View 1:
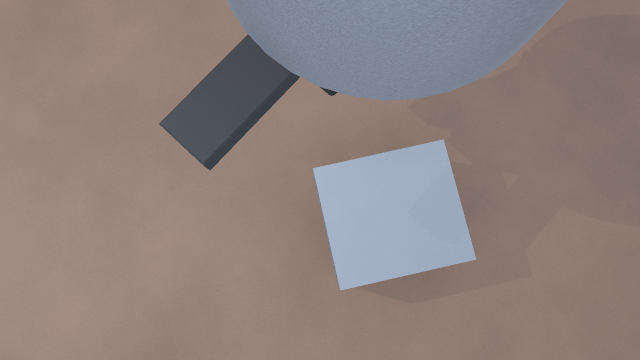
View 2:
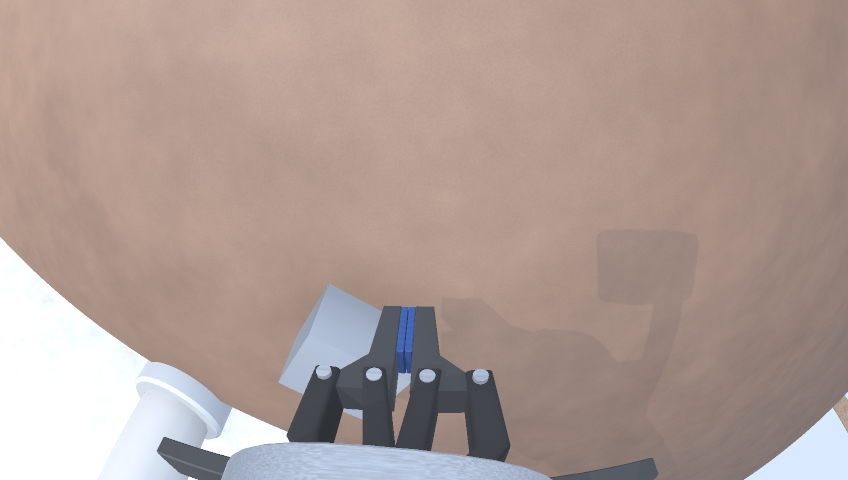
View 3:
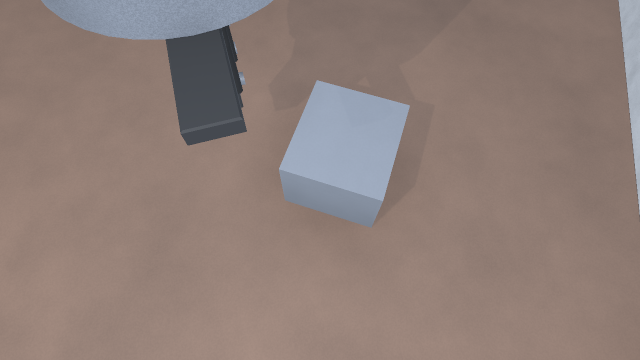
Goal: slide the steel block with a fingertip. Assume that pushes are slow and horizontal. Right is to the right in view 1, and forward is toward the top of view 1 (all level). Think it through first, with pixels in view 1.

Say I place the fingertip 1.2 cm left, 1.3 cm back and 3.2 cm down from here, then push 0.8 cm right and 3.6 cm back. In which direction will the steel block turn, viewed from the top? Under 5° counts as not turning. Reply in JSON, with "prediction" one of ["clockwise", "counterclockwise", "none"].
Center of mass: (386, 216)
Path: (329, 117) to (346, 197)
Looking along the push, its line passes 1.4 cm right of the center of mass.
Pushing on the right turns it counterclockwise.
Answer: {"prediction": "counterclockwise"}
